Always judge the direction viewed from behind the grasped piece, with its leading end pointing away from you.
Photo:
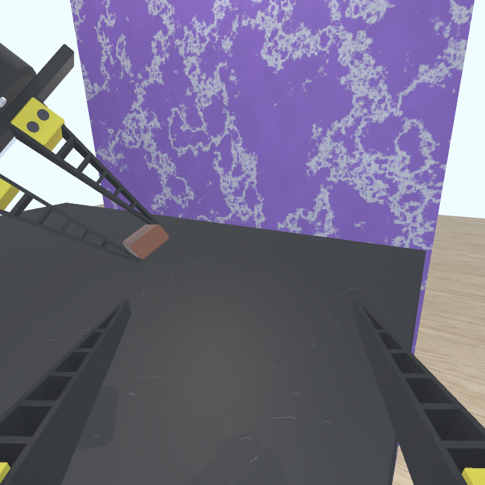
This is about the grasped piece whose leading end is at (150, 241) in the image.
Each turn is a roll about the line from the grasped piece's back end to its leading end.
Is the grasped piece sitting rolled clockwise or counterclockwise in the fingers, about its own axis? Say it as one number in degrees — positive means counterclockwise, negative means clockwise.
18
